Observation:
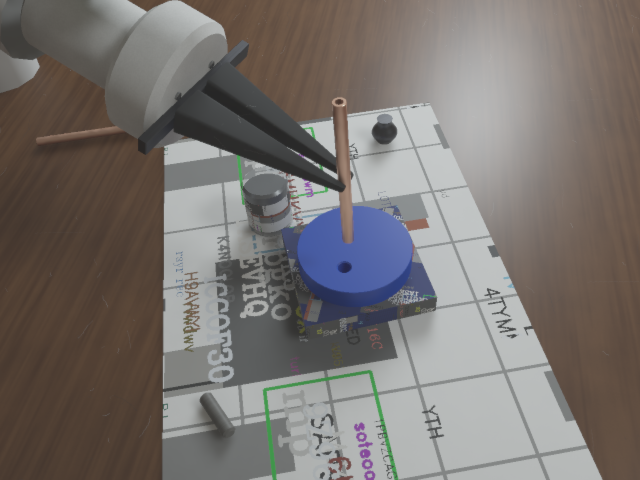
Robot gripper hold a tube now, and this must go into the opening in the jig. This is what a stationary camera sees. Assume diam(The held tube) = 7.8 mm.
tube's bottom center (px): (348, 239)
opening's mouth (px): (344, 267)
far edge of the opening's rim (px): (344, 262)
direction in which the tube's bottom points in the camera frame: [0.08, 0.64, 0.77]
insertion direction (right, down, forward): [0.06, 0.66, 0.75]
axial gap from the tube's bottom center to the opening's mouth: 30.6 mm
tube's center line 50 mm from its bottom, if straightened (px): (345, 182)
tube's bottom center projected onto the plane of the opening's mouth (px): (349, 268)
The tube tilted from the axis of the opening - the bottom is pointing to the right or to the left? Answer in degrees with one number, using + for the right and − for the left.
1
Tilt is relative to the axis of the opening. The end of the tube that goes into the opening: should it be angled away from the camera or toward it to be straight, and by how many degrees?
Toward the camera, 2°
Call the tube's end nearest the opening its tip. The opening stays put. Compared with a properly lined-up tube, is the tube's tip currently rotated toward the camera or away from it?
The tip is rotated 2° away from the camera.
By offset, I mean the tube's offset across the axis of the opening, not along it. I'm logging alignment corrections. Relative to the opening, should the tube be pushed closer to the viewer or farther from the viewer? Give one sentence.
It should be pushed farther from the viewer.
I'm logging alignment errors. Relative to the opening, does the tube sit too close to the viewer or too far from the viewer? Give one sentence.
It sits too close to the viewer.
